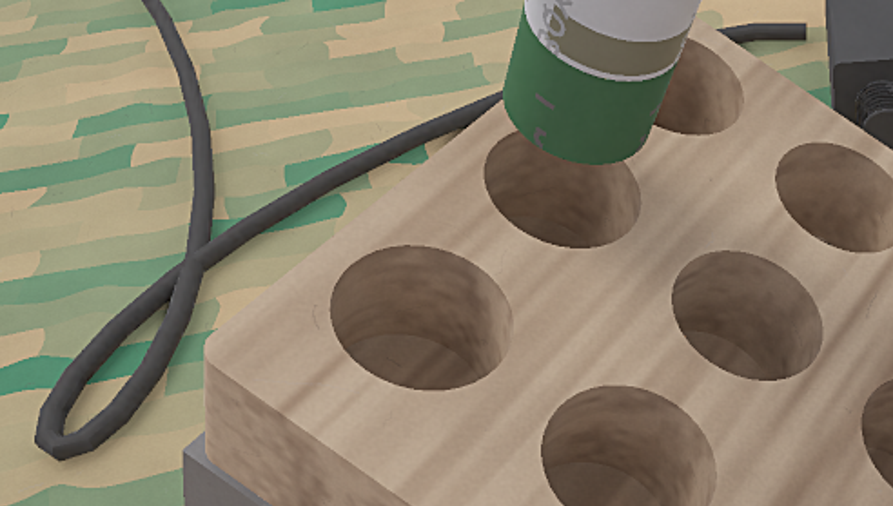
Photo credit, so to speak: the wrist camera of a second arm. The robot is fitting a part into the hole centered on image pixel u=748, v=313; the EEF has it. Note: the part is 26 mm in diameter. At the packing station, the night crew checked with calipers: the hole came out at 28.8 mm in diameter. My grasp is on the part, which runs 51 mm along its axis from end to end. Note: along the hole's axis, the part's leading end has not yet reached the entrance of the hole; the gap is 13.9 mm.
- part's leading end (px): [577, 109]
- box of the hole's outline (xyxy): [672, 251, 822, 380]
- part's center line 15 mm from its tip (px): [598, 43]
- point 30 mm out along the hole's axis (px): [812, 201]
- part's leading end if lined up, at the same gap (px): [776, 265]
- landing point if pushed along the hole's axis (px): [559, 165]
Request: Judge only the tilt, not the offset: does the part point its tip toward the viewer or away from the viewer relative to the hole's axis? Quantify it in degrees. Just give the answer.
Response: 0 degrees
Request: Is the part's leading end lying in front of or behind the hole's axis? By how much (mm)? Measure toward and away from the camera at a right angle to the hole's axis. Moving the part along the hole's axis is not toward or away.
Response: behind, 14.5 mm
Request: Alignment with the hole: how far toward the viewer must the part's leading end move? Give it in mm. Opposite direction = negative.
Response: 14.5
